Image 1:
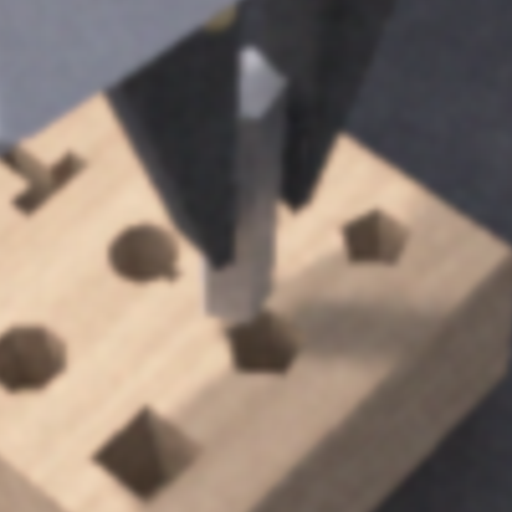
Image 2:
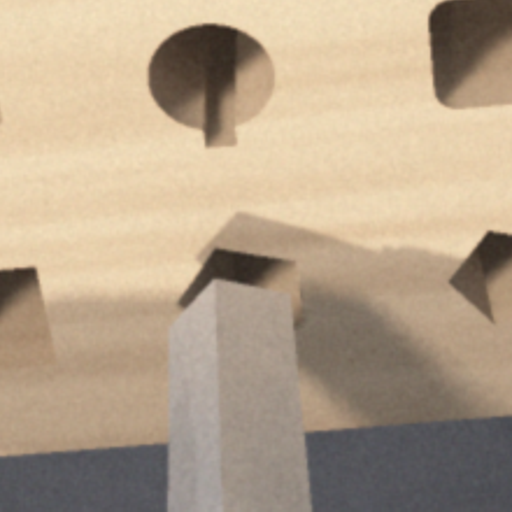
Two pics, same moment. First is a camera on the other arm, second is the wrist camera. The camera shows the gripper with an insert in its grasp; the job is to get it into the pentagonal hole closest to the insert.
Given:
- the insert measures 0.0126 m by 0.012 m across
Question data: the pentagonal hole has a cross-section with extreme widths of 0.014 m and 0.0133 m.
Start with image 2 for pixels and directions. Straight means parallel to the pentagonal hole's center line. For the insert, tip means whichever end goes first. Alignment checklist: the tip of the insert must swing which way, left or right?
right

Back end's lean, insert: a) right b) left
a

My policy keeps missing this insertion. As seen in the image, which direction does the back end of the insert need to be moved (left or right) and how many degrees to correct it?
Left, 3.2 degrees

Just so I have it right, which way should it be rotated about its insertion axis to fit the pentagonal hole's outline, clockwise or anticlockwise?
Anticlockwise

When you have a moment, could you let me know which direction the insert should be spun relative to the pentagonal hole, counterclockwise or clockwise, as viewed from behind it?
Counterclockwise

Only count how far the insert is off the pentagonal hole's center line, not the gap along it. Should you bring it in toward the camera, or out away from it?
Out away from it

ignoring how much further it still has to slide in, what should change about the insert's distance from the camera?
make it farther

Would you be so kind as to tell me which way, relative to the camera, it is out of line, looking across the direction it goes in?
Toward the camera

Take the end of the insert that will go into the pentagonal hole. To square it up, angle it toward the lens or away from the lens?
Away from the lens

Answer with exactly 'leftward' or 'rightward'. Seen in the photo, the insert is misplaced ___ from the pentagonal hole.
leftward

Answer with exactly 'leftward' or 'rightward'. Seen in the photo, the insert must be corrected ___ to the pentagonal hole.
rightward

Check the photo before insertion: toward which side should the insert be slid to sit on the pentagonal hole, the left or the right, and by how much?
The right, 0.9 mm
